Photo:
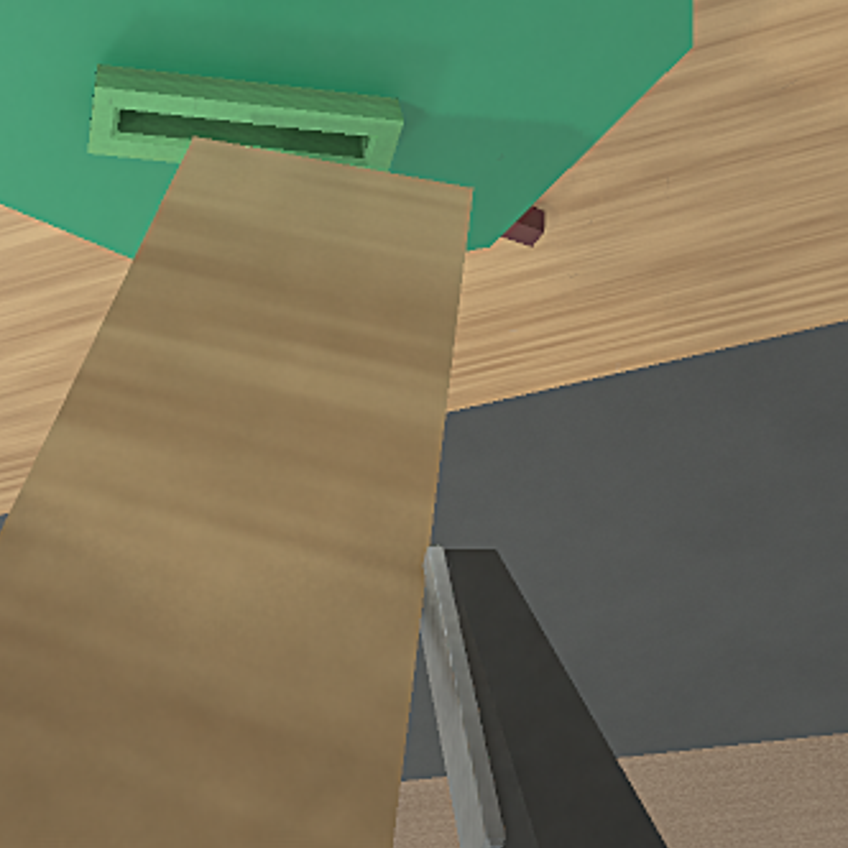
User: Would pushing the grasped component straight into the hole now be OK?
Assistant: No. Tilt the grasped component's rear end 16° right and 3° to the far side, pivoting on its tip. Twist it 7° clockwise, as seen from its rear end. Move the grasped component 9.6 mm left and 4.2 mm to the far side. Then guide it straight in.
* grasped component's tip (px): (328, 172)
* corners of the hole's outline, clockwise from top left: (119, 111), (371, 139), (364, 162), (116, 135)
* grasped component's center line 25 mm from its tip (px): (282, 325)
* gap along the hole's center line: 14.0 mm
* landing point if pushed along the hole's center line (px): (316, 102)
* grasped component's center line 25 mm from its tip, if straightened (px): (357, 336)
